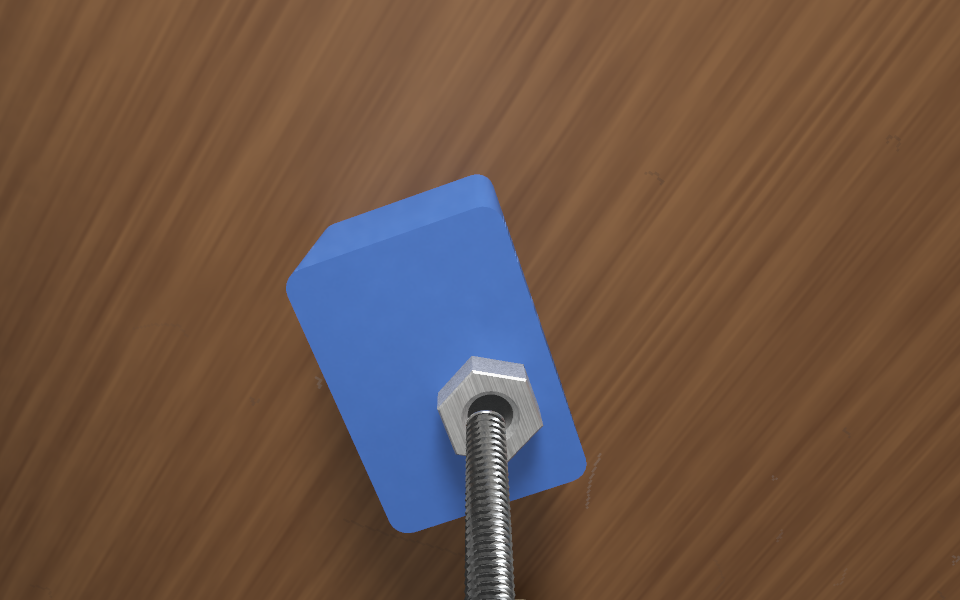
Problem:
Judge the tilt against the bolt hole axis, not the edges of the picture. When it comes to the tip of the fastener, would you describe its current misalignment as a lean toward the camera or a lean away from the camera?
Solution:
Toward
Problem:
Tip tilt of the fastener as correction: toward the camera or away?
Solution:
As correction, the tip should be tilted 18° away from the camera.
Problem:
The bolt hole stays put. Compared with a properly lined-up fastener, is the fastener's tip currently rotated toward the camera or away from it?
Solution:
The tip is rotated 18° toward the camera.
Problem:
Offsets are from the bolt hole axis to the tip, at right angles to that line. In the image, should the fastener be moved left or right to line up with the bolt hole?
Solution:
Right
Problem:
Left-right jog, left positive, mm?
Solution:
-1.1 mm
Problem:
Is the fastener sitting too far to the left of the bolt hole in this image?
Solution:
Yes
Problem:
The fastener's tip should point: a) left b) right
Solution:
a
